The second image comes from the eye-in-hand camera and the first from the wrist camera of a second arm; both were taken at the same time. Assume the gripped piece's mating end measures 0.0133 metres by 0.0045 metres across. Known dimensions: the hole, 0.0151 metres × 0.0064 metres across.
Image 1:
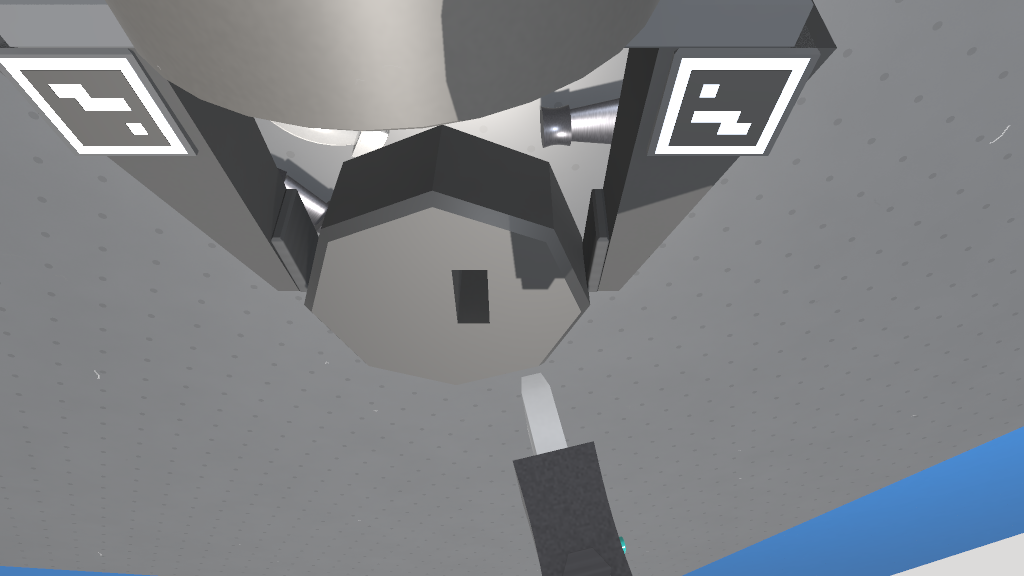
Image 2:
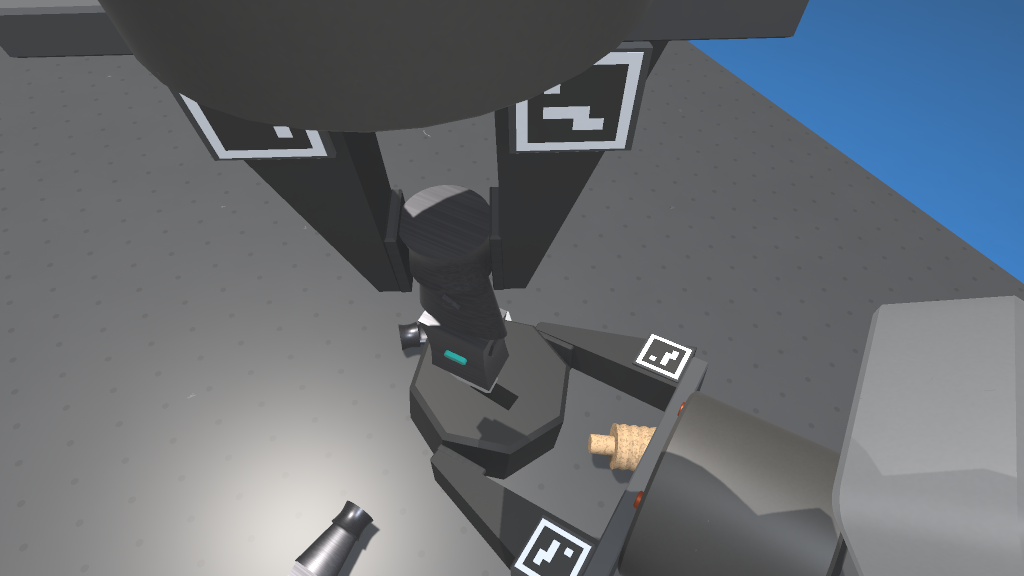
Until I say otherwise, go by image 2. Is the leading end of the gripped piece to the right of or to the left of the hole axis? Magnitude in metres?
Left, 0.0065 m
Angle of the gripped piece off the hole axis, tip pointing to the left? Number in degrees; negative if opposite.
-7
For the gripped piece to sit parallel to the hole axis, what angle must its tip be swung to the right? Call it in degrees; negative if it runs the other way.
-7
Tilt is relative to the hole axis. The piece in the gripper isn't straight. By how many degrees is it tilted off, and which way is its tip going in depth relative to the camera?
10°, tip away from the camera
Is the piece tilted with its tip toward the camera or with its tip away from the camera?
It's tilted 10° with its tip away from the camera.
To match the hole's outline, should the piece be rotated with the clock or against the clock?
with
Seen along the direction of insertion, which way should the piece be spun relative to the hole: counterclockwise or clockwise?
It should be spun clockwise.
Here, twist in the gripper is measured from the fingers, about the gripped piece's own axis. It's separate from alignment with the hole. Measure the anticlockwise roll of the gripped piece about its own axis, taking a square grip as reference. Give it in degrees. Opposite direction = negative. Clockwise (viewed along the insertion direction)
-28
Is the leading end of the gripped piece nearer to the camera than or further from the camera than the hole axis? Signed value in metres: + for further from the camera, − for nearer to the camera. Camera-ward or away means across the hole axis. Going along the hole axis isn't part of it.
-0.0091
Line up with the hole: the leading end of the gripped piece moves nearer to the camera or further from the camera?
Further
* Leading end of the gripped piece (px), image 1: (533, 389)
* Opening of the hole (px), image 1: (471, 298)
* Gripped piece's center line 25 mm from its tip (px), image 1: (573, 543)
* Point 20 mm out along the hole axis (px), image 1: (465, 390)
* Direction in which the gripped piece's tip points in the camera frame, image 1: [-0.20, -0.74, 0.64]
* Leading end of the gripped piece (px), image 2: (474, 381)
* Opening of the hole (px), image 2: (494, 391)
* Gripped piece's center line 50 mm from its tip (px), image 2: (457, 290)
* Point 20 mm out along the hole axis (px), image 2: (500, 357)
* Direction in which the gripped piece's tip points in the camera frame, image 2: [0.02, 0.54, 0.84]
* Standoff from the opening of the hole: 0.0188 m
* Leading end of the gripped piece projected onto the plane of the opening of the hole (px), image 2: (470, 413)
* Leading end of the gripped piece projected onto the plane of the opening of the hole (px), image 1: (530, 304)
